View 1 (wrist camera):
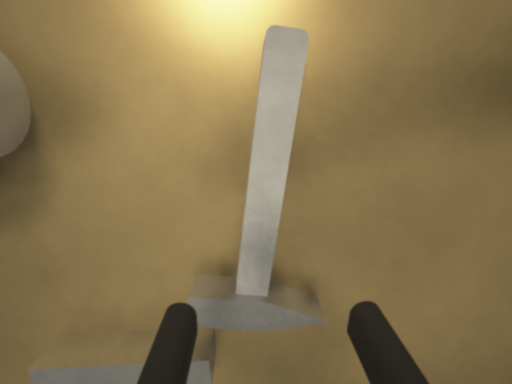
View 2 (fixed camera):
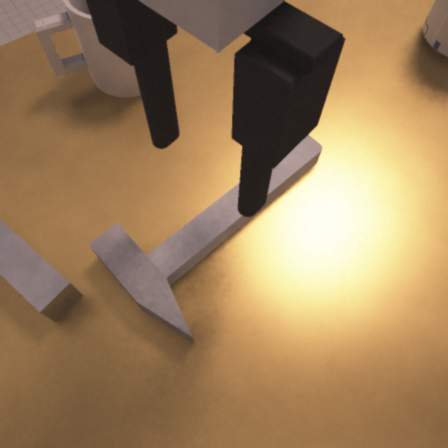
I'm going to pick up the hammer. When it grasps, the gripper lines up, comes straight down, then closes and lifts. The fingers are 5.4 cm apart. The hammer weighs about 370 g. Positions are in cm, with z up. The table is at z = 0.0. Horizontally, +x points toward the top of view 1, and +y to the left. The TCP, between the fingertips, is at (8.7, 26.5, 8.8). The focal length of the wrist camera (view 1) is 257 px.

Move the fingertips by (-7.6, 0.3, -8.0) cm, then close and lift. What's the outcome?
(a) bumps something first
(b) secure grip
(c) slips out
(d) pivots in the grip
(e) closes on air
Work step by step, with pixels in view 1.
Open fingertips: (220, 316) and (292, 316)
Their height above the table: 0.8 cm
Way in: a finger hits the hammer at (209, 325).
Answer: a

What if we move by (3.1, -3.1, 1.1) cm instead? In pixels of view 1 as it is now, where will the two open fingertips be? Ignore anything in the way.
(292, 261) and (476, 260)

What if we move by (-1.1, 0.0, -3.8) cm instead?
(212, 279) and (317, 278)

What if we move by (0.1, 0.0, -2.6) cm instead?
(208, 272) and (326, 271)

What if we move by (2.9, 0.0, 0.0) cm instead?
(191, 249) and (356, 249)

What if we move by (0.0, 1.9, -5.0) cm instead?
(178, 248) and (278, 248)
